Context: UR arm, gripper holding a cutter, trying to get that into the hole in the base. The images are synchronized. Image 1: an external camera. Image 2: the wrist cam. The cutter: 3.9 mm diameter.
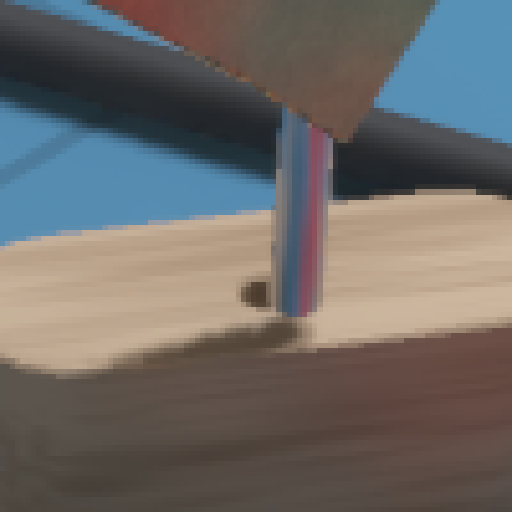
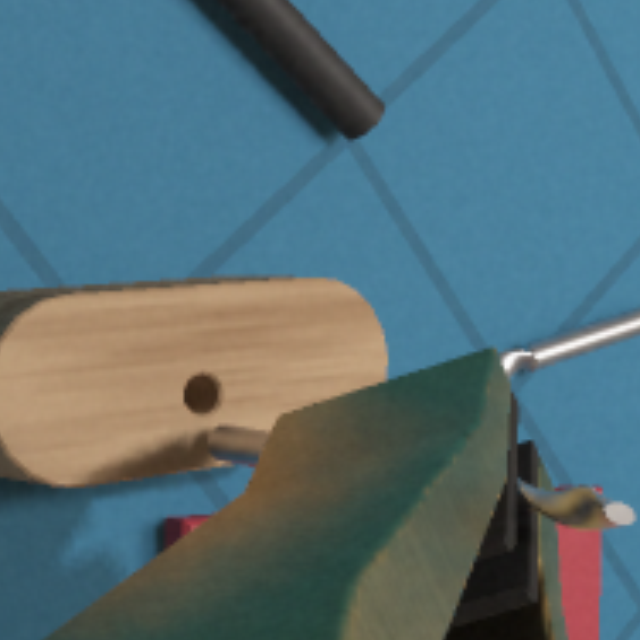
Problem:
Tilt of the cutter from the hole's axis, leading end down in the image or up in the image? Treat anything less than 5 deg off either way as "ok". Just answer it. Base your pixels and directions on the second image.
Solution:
ok
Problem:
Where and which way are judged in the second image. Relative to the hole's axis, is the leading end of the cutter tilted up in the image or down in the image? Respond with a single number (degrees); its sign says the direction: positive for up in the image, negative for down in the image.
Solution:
1.8
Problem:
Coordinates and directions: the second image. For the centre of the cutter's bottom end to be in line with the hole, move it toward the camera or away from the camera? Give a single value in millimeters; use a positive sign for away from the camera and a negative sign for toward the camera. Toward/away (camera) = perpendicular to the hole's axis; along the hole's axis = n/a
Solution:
-1.8
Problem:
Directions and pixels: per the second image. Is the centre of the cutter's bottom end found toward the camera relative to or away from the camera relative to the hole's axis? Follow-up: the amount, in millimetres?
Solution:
Away, 1.8 mm
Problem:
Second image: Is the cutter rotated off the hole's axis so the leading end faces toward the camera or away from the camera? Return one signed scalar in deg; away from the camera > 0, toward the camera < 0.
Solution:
-1.7
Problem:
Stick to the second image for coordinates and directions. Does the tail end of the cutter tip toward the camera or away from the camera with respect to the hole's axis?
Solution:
Away
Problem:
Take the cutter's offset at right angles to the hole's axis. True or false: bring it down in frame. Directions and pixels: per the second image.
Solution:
False
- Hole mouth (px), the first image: [266, 291]
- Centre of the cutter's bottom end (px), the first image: [294, 306]
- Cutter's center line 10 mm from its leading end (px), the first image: [302, 194]
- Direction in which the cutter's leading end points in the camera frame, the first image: [-0.02, 0.86, 0.52]
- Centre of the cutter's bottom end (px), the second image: [221, 442]
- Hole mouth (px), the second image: [202, 394]
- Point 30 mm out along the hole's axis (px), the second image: [379, 411]
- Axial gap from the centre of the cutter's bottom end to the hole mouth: 1.8 mm
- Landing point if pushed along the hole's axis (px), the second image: [212, 441]
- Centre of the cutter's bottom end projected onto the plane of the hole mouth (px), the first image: [294, 326]
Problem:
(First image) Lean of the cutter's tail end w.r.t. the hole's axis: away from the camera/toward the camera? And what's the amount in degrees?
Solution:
Toward, 1.7 deg
